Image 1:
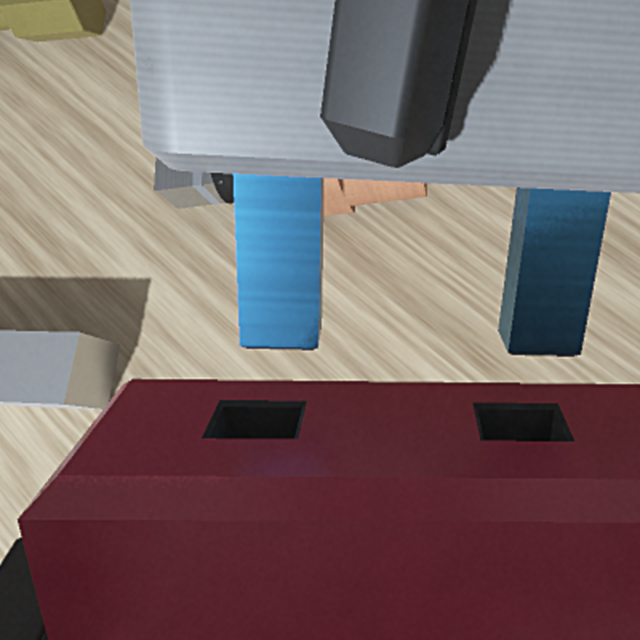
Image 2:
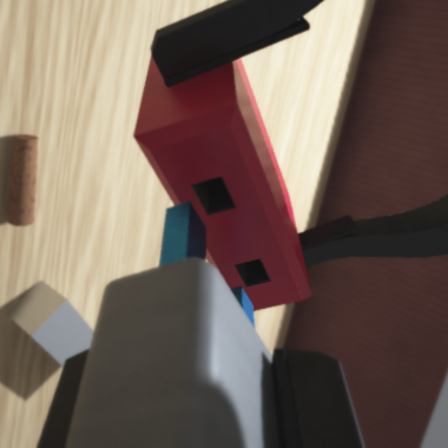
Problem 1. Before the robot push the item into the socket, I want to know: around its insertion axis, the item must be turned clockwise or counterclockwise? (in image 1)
Clockwise
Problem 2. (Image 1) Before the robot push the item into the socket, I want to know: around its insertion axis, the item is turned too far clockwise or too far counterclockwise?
Too far counterclockwise
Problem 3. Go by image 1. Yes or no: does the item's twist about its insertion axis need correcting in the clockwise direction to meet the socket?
Yes
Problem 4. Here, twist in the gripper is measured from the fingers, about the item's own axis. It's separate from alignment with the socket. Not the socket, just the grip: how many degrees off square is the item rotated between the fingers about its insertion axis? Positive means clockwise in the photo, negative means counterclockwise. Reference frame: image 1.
-24°
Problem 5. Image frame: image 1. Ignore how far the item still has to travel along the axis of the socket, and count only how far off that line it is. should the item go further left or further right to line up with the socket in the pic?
further left
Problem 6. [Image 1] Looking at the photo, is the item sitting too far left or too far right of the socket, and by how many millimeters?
Too far right, 1.7 mm
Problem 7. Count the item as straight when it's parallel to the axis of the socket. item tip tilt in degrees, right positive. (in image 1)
-2
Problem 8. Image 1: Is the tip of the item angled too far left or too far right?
Too far left
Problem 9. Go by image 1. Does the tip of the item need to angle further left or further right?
Further right
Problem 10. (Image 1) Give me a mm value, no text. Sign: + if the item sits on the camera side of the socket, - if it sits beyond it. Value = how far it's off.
-3.6
